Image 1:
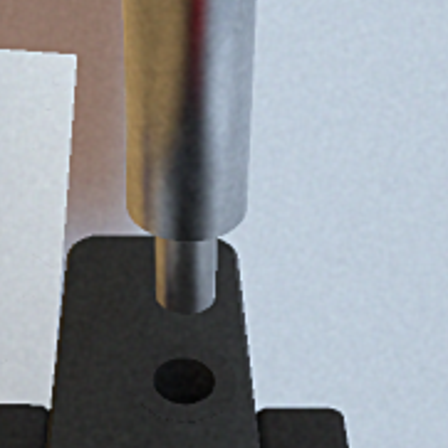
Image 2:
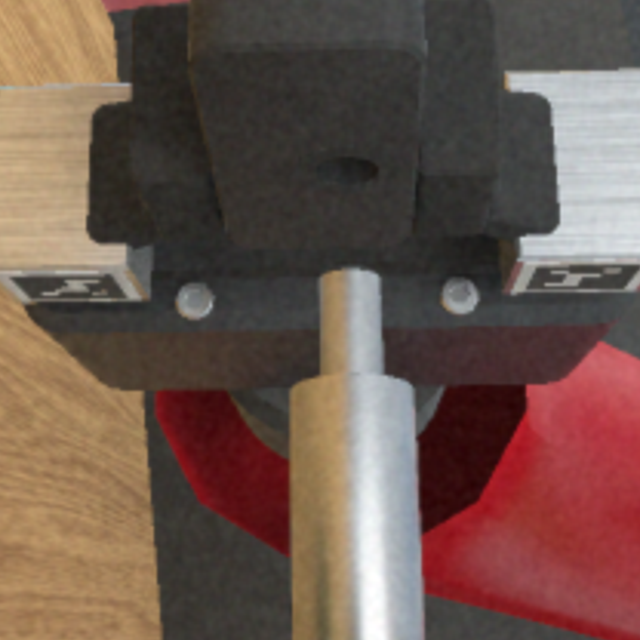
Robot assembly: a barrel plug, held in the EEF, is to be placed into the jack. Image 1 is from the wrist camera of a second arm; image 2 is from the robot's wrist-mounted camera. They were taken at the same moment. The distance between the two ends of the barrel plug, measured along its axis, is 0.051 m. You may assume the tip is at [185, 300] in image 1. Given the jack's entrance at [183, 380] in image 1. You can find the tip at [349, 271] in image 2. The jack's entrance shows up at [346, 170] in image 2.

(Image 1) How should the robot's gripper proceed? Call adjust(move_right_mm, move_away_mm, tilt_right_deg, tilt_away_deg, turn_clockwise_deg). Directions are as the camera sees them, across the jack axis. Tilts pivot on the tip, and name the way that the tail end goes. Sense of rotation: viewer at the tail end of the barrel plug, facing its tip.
adjust(0.0, 0.0, 0, 0, 0)
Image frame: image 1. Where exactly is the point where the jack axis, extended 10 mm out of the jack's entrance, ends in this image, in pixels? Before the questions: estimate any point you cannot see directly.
[185, 300]
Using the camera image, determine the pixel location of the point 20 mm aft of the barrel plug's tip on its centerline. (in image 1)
[187, 116]
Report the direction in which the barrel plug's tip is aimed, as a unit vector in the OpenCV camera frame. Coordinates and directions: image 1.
[0.02, 0.90, 0.44]
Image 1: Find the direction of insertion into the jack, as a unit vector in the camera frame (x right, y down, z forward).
[0.02, 0.90, 0.44]
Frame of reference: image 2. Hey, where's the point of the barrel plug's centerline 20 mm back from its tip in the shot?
[354, 496]
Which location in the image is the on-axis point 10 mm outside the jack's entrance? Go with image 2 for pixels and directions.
[349, 271]
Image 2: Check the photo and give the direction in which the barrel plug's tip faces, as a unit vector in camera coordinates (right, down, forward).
[0.00, -0.90, 0.44]
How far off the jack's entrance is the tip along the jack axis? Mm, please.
10.0 mm
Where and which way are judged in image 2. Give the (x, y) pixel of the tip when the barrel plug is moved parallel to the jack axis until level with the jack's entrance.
[346, 170]
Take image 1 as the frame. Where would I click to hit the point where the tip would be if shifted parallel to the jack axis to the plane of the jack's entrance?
[183, 380]
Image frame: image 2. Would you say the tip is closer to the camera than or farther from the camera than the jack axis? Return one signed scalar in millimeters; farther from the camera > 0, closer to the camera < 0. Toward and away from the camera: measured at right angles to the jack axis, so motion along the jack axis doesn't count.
0.0
